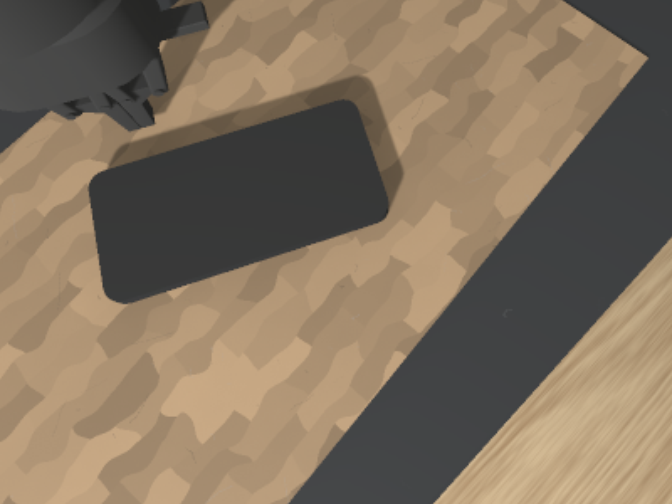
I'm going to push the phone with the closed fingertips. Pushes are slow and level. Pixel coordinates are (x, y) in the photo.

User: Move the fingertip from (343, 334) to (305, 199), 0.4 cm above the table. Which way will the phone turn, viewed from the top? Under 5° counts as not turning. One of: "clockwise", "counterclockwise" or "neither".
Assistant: counterclockwise
